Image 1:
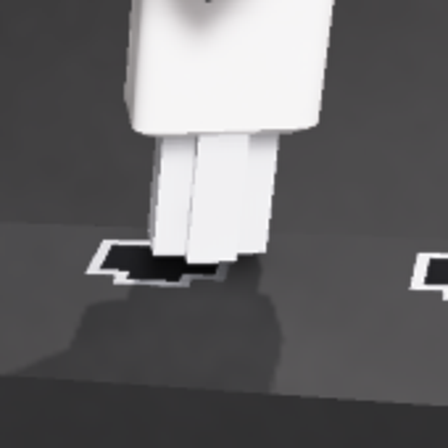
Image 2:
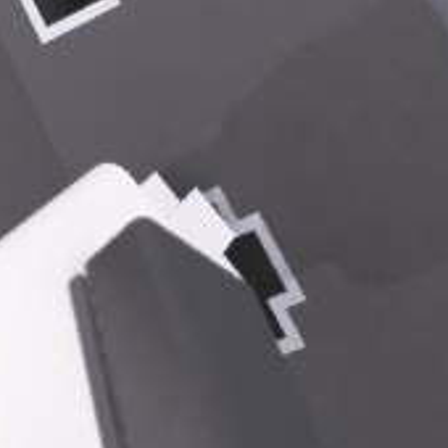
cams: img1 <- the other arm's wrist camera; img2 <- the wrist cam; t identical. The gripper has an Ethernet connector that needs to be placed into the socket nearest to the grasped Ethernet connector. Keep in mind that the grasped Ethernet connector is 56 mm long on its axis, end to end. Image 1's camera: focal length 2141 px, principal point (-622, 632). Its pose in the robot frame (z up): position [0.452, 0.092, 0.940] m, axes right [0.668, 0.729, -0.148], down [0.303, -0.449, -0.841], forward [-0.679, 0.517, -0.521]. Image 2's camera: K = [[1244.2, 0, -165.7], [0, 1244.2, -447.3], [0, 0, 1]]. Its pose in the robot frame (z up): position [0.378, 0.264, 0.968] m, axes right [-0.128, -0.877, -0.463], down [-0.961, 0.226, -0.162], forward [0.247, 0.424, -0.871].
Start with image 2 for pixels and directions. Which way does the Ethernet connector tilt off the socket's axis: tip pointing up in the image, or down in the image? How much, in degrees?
down, 1.9°

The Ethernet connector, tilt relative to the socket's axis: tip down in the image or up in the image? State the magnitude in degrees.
down, 1.9°

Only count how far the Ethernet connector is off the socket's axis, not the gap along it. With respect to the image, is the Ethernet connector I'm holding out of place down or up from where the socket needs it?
up

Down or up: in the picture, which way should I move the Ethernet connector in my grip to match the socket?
down

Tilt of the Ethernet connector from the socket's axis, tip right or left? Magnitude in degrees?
right, 1.0°

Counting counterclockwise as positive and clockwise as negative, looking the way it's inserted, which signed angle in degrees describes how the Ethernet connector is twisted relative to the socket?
14.9°

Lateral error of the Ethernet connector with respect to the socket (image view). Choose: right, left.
Left
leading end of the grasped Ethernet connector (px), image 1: (205, 243)
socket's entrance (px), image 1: (161, 259)
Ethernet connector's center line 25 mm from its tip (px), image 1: (227, 21)
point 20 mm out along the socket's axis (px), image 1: (169, 85)
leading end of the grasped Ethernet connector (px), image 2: (175, 247)
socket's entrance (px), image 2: (217, 282)
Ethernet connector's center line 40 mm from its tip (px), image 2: (33, 413)
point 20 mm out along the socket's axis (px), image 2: (169, 368)
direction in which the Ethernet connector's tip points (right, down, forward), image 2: [0.48, 0.19, 0.86]
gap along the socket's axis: 2 mm
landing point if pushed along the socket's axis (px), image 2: (179, 242)
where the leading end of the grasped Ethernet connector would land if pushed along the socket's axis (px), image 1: (204, 256)

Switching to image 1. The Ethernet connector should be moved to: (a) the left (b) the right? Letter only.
a
